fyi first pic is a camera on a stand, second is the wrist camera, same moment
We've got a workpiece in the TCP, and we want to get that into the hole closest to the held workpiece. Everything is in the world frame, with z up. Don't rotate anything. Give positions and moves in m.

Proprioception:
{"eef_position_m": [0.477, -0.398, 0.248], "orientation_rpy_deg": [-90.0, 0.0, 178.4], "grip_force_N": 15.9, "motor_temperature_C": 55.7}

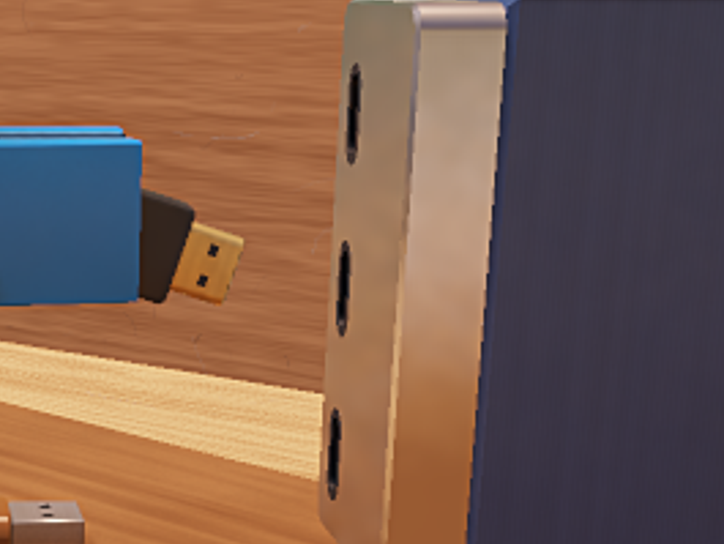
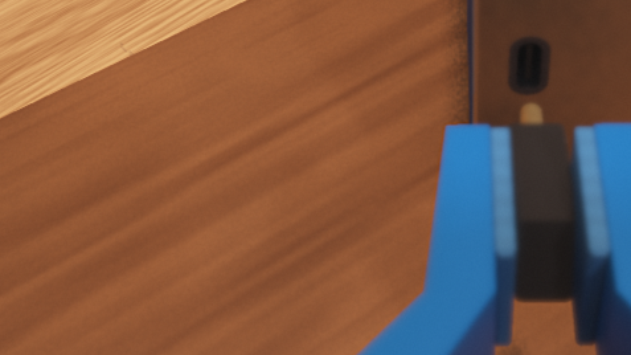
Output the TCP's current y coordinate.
-0.398
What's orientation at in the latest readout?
[-90.0, 0.0, 178.4]
